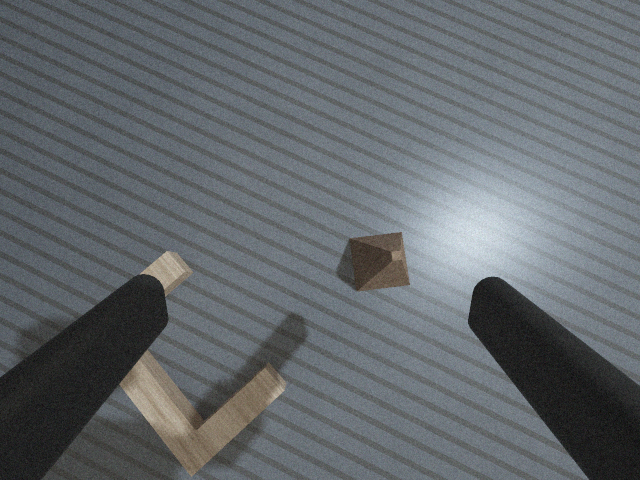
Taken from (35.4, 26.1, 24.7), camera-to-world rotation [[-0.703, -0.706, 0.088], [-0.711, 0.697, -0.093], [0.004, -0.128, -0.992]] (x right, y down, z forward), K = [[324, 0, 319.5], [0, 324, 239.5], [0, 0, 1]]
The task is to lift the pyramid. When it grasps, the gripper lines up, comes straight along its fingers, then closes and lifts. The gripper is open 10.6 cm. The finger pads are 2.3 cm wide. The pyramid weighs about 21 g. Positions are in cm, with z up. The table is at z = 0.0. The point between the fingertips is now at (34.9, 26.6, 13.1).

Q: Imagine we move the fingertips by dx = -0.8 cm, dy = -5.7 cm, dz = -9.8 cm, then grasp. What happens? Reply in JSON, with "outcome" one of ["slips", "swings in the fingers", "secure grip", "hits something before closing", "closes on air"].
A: {"outcome": "secure grip"}

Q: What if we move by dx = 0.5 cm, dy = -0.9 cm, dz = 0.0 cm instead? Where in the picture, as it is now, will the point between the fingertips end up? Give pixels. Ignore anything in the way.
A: (327, 274)

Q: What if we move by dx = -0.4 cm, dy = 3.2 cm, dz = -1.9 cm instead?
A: (268, 363)
